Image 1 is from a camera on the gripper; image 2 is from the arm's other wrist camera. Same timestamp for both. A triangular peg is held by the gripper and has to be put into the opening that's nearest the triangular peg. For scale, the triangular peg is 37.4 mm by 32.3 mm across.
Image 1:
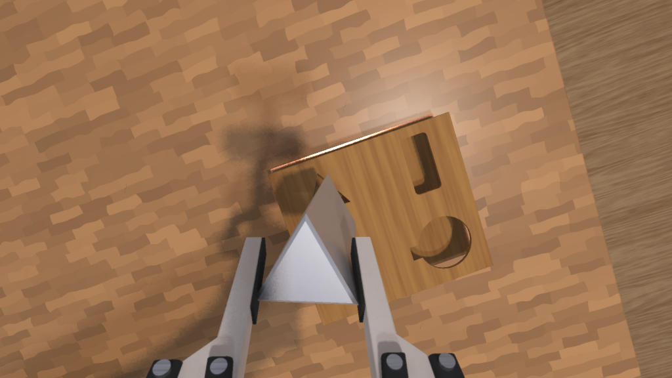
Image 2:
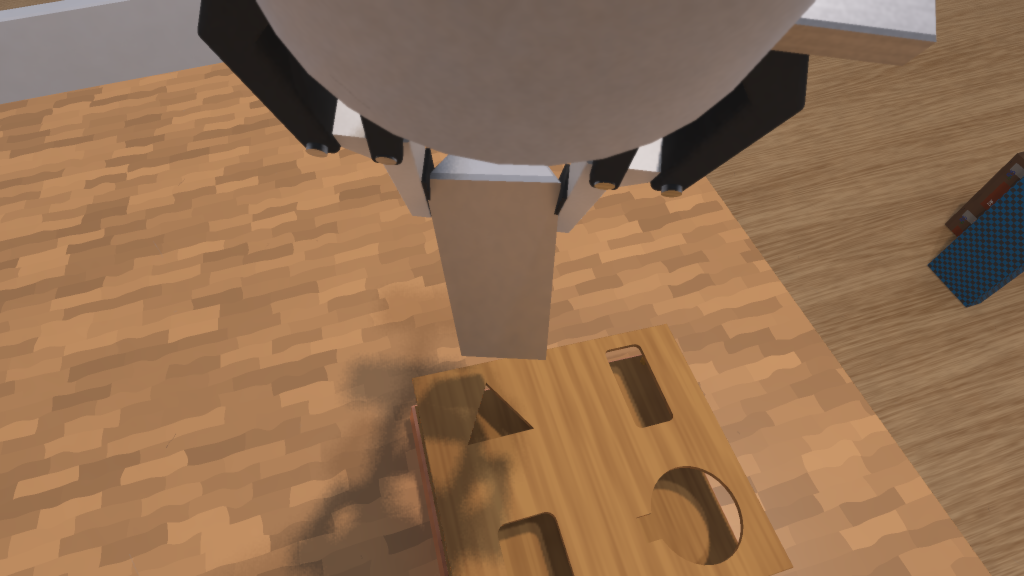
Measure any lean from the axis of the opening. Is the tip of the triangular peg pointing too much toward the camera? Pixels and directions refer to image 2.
No
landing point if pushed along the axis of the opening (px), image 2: (492, 406)
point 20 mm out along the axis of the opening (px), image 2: (499, 404)
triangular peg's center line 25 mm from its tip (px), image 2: (503, 309)
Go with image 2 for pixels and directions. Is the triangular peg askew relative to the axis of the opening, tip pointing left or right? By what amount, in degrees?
6° right
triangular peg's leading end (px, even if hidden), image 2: (505, 337)
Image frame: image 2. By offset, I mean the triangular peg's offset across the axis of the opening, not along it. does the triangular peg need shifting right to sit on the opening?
yes
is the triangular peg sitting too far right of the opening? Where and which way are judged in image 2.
no
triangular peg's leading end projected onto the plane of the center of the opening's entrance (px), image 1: (322, 189)
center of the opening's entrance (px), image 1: (325, 197)
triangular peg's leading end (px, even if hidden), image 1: (327, 205)
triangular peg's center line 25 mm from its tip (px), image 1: (324, 214)
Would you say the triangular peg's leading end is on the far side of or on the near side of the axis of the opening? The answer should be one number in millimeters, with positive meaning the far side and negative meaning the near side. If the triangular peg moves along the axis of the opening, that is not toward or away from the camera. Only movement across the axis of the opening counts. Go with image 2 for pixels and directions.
6
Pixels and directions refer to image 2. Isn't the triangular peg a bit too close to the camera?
No
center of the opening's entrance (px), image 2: (496, 418)
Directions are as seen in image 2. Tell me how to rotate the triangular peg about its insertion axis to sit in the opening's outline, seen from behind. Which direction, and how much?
Counterclockwise, 20 degrees
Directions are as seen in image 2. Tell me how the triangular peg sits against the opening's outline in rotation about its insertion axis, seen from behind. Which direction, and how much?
Clockwise, 20 degrees
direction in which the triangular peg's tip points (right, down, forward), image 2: [0.03, 0.55, 0.83]
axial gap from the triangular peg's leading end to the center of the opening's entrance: 80 mm
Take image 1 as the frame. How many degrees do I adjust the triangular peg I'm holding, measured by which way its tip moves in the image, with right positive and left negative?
-7°
